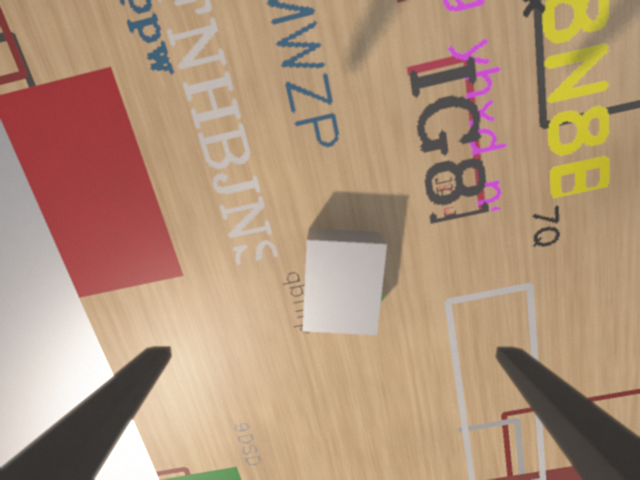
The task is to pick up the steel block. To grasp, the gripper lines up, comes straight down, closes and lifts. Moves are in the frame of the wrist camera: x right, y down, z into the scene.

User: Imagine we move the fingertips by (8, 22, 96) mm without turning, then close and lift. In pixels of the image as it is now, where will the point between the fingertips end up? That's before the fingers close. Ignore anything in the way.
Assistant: (340, 335)

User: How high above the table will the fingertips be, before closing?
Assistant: 11 mm

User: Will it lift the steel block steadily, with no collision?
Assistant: No

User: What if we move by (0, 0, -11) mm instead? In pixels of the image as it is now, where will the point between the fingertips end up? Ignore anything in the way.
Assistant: (334, 366)

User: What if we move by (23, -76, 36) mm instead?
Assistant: (392, 112)
